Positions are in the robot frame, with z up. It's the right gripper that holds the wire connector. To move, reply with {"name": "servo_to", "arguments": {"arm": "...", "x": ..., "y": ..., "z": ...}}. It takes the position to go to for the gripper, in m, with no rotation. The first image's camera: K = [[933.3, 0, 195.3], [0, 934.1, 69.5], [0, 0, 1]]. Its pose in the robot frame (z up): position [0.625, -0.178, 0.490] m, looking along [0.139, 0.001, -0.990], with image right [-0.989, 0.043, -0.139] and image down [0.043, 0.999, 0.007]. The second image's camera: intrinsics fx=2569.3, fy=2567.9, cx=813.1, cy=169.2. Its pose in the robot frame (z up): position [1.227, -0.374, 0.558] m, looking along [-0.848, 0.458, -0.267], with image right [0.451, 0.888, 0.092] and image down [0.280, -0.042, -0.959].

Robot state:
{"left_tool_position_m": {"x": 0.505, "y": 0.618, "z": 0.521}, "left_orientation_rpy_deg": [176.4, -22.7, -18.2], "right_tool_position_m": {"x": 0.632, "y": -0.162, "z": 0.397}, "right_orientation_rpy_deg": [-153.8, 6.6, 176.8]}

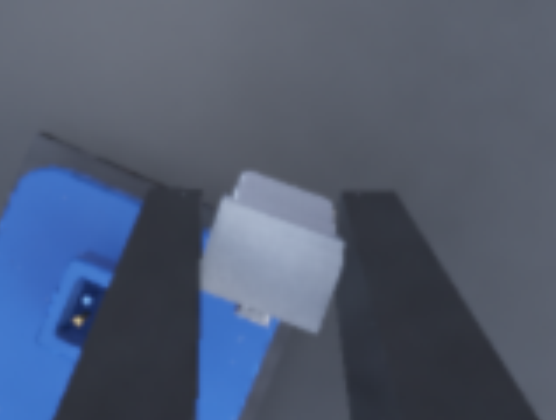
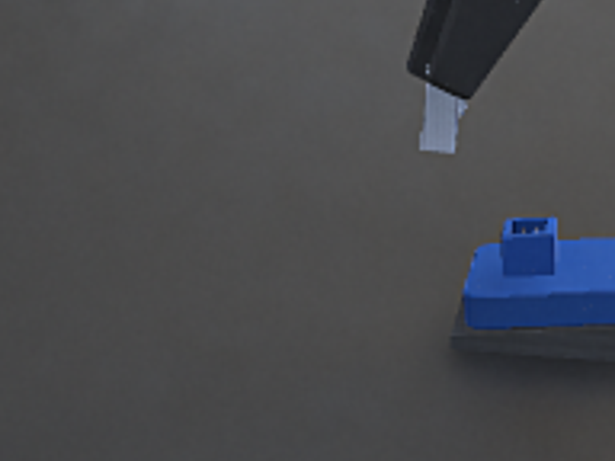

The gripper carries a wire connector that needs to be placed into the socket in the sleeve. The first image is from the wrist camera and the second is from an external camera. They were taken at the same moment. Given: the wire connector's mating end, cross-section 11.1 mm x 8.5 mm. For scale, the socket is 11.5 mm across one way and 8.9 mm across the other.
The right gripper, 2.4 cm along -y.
{"name": "servo_to", "arguments": {"arm": "right", "x": 0.632, "y": -0.186, "z": 0.397}}
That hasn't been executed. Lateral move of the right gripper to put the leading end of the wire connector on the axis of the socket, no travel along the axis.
{"name": "servo_to", "arguments": {"arm": "right", "x": 0.656, "y": -0.148, "z": 0.400}}
